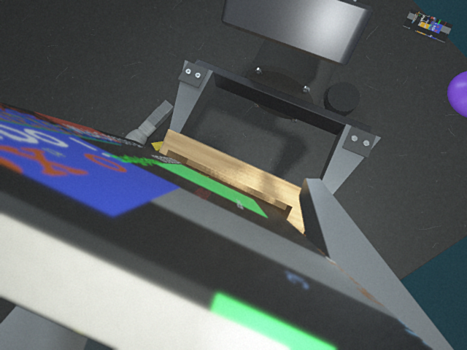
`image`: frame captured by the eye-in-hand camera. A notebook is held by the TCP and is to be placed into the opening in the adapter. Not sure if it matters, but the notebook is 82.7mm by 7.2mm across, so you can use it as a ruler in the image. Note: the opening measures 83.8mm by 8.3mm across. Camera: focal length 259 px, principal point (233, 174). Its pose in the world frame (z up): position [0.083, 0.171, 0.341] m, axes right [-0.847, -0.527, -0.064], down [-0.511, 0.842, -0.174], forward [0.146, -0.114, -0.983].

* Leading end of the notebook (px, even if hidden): (202, 180)
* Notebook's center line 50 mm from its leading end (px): (189, 187)
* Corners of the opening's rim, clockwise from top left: (168, 149), (292, 206), (286, 219), (163, 161)
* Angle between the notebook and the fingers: 45°
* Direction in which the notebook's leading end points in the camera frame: [-0.02, -0.03, 1.00]
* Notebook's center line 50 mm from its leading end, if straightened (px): (162, 184)
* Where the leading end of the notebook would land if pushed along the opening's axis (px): (210, 179)
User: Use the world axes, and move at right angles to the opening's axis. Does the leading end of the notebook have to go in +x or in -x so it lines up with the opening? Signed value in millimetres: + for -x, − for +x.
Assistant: 8.8
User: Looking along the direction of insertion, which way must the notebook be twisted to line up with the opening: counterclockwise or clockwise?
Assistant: counterclockwise
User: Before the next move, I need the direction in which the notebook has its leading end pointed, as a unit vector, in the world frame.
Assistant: [0.18, -0.13, -0.98]
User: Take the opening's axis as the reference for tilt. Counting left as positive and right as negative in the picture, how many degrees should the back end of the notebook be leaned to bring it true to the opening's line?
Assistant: 11°
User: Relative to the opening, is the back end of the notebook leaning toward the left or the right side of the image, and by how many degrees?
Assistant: Toward the right side, 11 degrees
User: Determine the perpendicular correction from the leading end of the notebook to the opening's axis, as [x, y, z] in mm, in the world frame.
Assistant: [-8.8, -2.8, 0.6]
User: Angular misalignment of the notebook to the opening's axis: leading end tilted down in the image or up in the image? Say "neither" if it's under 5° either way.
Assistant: neither
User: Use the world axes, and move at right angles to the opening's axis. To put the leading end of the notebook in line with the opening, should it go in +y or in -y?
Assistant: -y
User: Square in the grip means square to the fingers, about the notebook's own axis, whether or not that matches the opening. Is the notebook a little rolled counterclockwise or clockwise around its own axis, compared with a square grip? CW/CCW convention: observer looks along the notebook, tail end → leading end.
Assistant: Clockwise
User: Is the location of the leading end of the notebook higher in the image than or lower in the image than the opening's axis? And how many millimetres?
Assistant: Higher, 2.0 mm
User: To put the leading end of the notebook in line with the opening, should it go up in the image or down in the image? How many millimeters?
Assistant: Down, 2.0 mm
